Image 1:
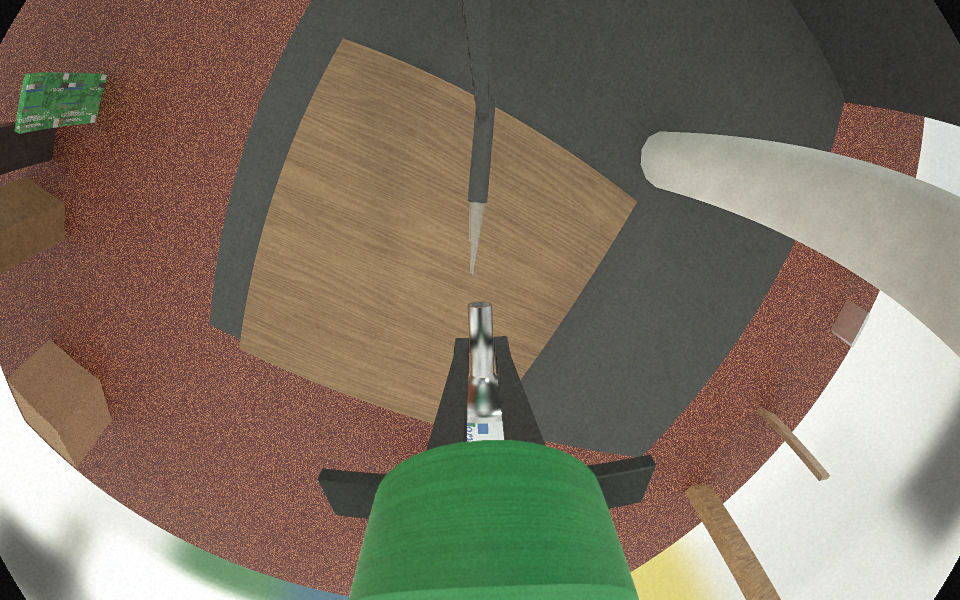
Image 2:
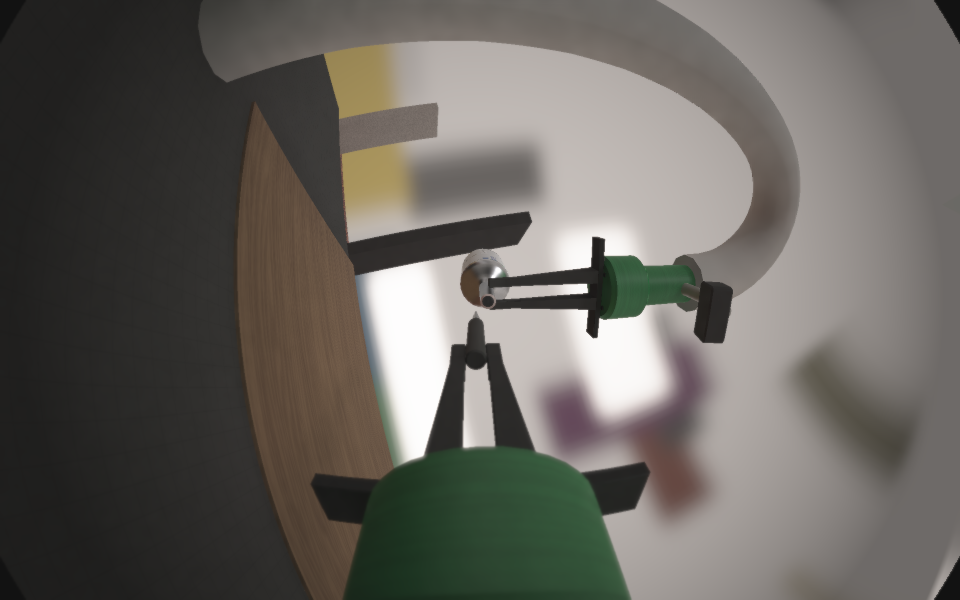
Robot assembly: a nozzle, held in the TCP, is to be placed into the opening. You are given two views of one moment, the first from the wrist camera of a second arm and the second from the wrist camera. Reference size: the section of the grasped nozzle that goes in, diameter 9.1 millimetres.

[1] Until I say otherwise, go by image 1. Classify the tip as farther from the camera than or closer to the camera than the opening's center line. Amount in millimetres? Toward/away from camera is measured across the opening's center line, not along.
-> farther, 11 mm
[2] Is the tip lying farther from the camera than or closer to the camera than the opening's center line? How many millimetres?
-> farther, 11 mm
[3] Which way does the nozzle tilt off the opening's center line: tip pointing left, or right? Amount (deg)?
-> left, 7.0°
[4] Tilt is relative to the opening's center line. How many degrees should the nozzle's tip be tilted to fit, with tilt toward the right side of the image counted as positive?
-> 7.0°
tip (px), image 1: x=471, y=273
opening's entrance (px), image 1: x=479, y=304
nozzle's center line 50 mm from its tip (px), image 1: x=478, y=188
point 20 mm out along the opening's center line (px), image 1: x=478, y=269
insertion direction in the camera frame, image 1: [0.04, 0.97, 0.24]
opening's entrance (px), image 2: x=488, y=301
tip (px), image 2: x=475, y=312
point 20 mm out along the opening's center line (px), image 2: x=489, y=308
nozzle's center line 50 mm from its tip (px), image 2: x=475, y=328
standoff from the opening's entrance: 16 mm
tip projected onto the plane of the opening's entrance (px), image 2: x=475, y=306
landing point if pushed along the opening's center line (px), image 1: x=472, y=300
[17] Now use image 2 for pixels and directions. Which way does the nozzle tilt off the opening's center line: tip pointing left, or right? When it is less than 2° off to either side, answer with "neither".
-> neither
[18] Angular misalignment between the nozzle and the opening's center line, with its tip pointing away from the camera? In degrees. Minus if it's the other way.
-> 7.0
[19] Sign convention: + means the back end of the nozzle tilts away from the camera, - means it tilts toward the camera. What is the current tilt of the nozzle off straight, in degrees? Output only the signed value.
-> -7.0
